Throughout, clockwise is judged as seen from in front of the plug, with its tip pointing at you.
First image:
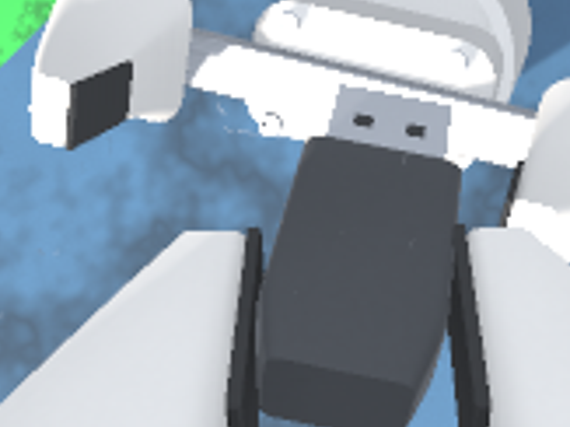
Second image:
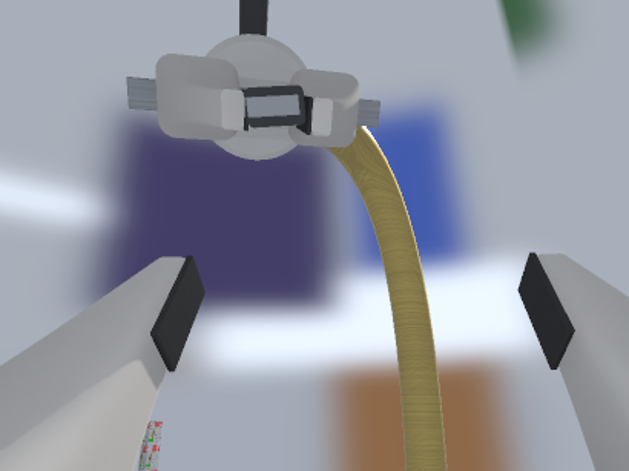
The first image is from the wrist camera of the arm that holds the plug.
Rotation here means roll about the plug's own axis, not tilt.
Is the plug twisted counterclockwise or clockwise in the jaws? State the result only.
counterclockwise
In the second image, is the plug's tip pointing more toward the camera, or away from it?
toward
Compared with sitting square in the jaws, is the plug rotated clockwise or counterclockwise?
counterclockwise
